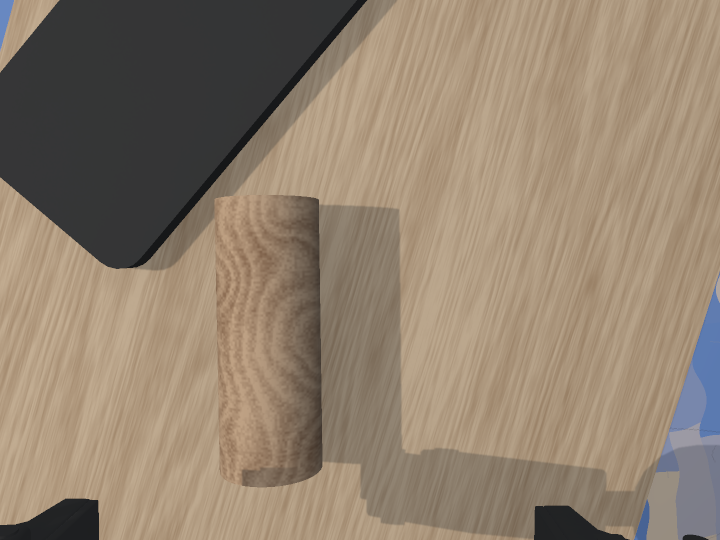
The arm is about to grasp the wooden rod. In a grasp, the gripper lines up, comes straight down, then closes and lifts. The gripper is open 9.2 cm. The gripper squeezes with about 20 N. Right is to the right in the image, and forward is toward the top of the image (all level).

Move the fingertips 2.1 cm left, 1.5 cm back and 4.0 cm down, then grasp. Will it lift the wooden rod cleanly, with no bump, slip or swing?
No

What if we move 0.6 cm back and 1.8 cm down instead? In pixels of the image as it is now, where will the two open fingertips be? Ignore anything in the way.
(134, 518) and (511, 524)

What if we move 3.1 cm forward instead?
(97, 386) and (534, 392)

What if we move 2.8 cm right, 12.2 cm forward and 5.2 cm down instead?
(269, 41) and (581, 43)

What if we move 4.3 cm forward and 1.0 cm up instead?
(71, 339) and (551, 344)

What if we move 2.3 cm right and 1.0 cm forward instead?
(208, 486) and (644, 493)

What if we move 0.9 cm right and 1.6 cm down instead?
(165, 500) and (550, 506)
